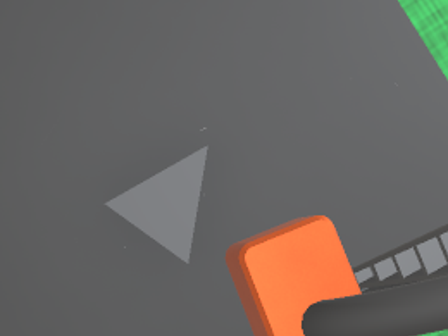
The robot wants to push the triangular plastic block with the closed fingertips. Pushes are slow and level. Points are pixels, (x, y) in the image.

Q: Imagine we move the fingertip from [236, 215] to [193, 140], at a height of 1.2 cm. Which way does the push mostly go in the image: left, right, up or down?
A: up

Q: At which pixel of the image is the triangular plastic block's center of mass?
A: [166, 203]

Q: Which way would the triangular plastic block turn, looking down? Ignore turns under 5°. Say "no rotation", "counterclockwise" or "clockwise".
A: counterclockwise
